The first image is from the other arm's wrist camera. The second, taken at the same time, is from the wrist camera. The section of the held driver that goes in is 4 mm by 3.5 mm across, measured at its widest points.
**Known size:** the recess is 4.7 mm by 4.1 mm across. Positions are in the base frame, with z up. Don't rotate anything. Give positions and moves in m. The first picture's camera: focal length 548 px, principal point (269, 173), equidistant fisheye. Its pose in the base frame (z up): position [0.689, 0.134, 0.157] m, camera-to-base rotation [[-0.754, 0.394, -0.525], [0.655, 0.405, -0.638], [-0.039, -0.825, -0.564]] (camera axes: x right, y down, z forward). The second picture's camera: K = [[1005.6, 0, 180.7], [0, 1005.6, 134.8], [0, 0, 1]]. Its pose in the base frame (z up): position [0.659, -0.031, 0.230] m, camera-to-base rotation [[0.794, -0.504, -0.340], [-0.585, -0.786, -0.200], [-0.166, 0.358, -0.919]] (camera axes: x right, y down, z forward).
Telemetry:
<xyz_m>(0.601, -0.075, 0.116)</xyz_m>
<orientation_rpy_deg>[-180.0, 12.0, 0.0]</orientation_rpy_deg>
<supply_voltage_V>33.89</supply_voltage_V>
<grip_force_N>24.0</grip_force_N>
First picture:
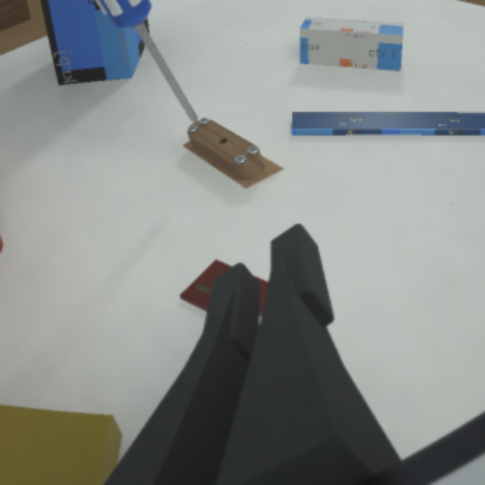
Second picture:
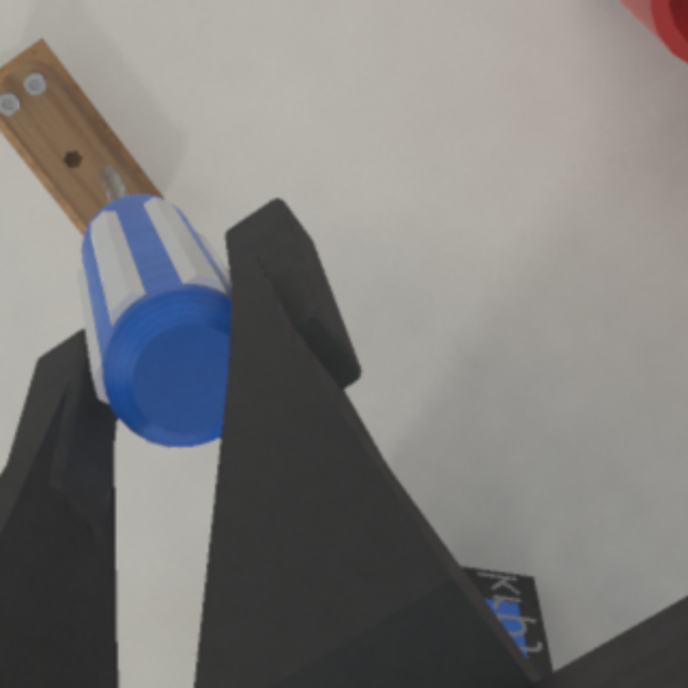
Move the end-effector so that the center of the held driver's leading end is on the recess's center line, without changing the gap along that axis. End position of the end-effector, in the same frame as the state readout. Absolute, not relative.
(0.592, -0.071, 0.118)
